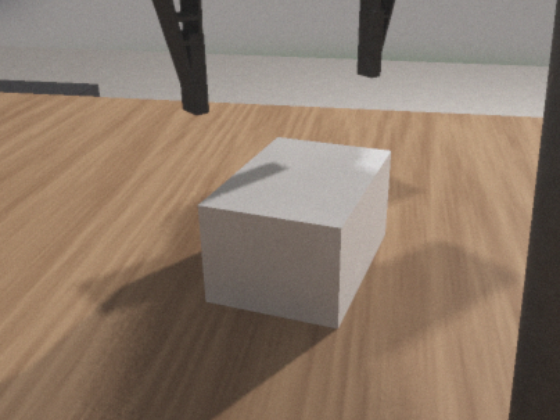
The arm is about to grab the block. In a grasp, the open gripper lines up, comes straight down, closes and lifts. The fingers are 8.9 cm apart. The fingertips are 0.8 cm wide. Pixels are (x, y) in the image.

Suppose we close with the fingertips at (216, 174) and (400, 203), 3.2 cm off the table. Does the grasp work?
Yes
